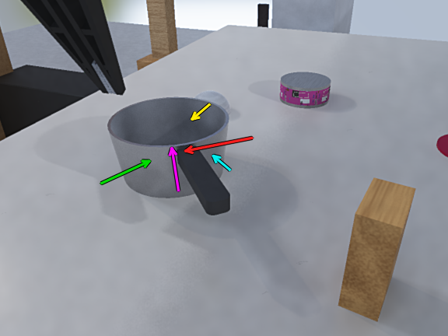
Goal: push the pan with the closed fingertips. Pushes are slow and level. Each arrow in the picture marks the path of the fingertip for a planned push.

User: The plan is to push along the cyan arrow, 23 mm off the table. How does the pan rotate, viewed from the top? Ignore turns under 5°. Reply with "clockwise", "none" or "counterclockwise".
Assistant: counterclockwise
